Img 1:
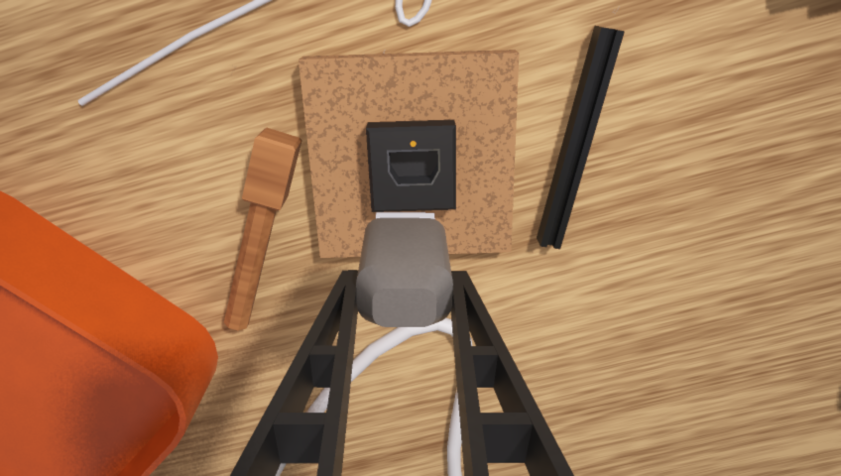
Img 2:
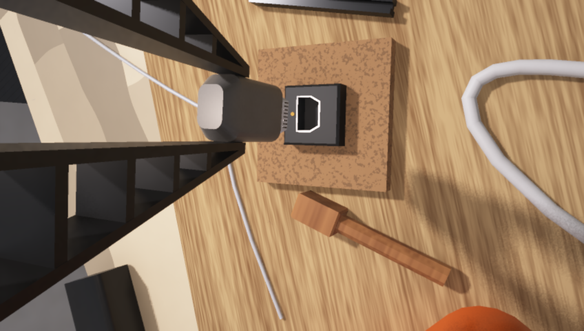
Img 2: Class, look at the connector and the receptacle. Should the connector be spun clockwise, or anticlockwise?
anticlockwise
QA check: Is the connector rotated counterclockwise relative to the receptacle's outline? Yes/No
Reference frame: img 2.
No
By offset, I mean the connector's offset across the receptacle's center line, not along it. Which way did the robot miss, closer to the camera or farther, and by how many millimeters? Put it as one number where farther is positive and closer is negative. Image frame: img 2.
-5.7 mm
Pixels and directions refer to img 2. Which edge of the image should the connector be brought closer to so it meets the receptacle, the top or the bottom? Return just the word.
top
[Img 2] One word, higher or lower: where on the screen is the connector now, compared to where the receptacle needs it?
lower
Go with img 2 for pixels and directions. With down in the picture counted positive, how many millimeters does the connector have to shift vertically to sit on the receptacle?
-2.2 mm
